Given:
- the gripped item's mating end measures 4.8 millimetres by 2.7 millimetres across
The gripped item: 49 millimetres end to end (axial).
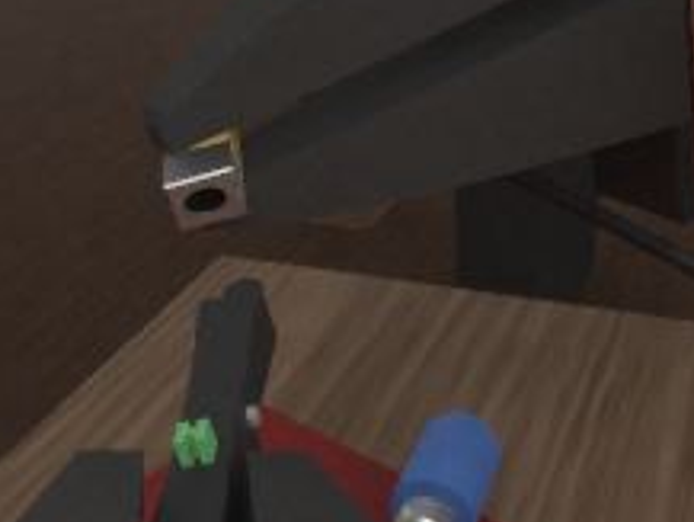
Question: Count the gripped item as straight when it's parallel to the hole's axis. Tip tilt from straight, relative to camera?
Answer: 3° away from the camera.

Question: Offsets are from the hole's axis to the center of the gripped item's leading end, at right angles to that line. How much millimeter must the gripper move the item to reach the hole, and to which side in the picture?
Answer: 4.1 mm to the left

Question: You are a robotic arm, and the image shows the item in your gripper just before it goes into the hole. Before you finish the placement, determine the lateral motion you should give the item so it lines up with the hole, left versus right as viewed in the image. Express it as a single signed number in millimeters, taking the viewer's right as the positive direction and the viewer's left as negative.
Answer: -4.1 mm

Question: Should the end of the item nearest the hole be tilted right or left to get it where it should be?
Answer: left

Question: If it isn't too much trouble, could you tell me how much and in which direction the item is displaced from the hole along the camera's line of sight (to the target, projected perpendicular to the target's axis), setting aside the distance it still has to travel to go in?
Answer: 4.3 mm away from the camera

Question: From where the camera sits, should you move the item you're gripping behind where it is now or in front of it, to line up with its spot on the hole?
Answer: In front

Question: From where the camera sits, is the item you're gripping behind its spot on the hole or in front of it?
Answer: Behind
